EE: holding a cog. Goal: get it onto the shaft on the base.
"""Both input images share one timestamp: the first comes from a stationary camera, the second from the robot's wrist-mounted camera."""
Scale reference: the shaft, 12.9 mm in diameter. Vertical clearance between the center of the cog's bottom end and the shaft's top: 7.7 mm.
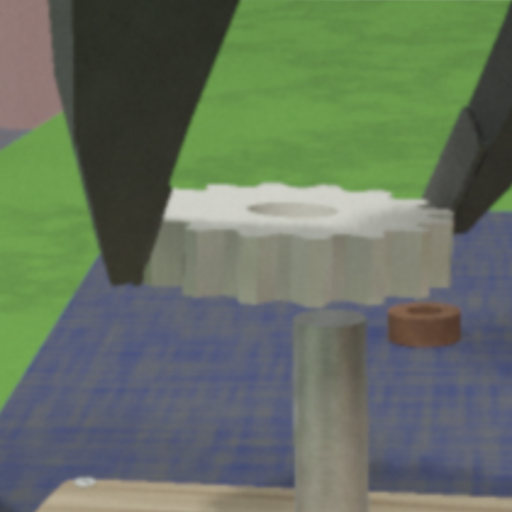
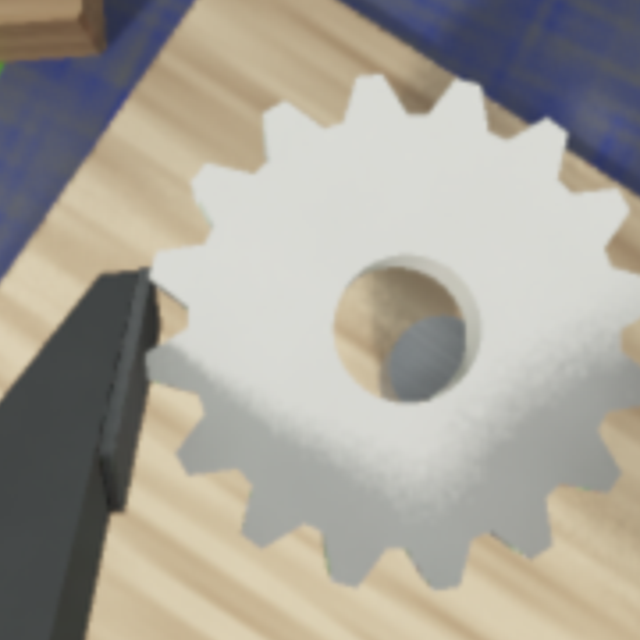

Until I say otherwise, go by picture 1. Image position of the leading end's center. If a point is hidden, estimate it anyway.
(290, 273)
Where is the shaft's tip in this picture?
(329, 318)
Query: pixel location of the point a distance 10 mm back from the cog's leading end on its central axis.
(292, 216)
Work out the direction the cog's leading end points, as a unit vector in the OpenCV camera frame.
[-0.03, 0.99, 0.15]
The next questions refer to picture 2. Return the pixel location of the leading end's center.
(397, 336)
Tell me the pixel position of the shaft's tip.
(442, 368)
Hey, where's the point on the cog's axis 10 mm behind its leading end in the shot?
(406, 329)
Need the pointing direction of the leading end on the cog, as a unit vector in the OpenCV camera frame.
[-0.10, 0.10, 0.99]
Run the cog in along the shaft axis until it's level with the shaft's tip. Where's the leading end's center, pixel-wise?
(394, 340)
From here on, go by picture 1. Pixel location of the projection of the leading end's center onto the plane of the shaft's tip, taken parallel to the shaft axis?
(291, 317)
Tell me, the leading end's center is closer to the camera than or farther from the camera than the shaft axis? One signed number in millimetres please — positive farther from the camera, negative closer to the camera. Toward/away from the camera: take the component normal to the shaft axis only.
1.0
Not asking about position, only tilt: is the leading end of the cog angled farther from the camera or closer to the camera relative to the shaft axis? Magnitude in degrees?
Closer, 2 degrees
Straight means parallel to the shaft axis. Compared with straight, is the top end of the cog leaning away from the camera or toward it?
Away
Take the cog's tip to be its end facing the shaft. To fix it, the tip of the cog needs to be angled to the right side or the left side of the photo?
It needs to be angled to the right side.
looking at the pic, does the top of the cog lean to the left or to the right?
right
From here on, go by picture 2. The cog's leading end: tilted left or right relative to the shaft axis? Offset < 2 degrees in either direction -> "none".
Left
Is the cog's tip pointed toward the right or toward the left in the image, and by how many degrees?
Toward the left, 3°
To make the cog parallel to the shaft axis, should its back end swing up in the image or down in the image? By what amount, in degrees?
0 degrees
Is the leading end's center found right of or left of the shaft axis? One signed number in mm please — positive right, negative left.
-5.8
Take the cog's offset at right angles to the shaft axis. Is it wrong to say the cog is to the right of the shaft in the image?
Yes
